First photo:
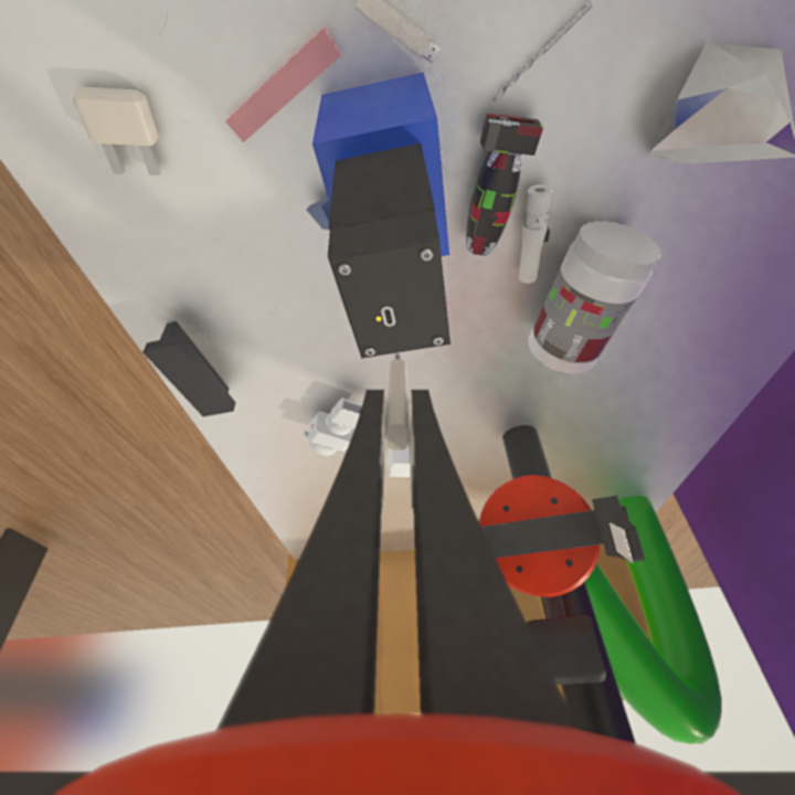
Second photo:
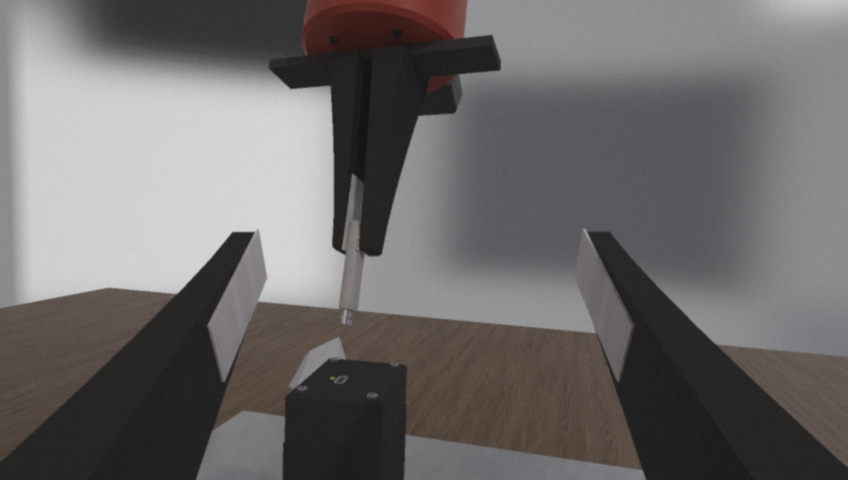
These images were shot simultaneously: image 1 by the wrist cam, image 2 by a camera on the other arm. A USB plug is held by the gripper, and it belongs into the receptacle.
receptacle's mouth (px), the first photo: (388, 316)
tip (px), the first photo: (397, 362)
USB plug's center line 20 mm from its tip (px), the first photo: (397, 388)
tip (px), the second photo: (346, 325)
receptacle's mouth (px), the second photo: (341, 379)
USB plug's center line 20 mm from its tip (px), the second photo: (351, 282)
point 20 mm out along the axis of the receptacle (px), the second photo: (342, 337)
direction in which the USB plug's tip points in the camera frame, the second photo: [-0.10, 0.97, -0.24]
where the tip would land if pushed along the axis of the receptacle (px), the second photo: (344, 381)
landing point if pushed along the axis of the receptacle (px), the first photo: (394, 318)
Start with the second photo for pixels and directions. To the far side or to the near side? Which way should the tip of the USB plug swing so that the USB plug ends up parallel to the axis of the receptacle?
far side
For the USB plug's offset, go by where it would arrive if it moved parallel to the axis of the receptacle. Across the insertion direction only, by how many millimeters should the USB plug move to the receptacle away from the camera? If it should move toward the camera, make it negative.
+2.3 mm
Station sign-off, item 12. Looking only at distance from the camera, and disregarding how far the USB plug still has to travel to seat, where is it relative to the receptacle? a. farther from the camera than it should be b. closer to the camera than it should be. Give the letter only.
b
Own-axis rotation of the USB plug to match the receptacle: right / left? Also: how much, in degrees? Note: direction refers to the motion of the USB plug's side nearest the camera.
right, 8.2°
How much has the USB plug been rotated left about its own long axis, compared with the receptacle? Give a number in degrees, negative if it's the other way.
8.2
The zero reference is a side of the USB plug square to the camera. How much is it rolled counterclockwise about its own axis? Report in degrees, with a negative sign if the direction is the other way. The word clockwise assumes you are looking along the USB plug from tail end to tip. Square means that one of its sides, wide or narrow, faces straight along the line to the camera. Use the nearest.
-24.6
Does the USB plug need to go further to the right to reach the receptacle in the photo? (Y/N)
N
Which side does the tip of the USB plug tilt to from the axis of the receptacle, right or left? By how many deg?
left, 6.0°
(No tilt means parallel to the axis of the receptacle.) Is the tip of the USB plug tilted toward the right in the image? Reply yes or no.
no
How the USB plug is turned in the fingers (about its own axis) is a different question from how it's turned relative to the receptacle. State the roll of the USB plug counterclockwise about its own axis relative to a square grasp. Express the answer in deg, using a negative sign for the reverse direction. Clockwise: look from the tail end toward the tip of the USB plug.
2.0
